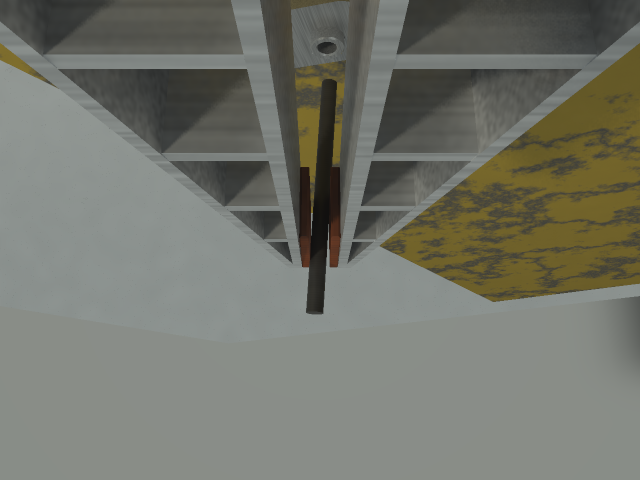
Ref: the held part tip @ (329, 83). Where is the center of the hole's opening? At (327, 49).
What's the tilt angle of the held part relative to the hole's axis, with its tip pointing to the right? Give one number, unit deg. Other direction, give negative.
4
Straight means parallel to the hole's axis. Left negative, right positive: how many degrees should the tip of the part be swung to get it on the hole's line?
-4°
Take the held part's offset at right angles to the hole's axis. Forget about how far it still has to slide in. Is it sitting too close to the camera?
Yes
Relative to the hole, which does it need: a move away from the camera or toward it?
away
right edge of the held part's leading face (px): (337, 83)
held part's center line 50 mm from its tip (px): (318, 256)
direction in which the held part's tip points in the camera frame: [0.06, -0.95, 0.30]
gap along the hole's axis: 11.7 mm
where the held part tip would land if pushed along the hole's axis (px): (329, 47)
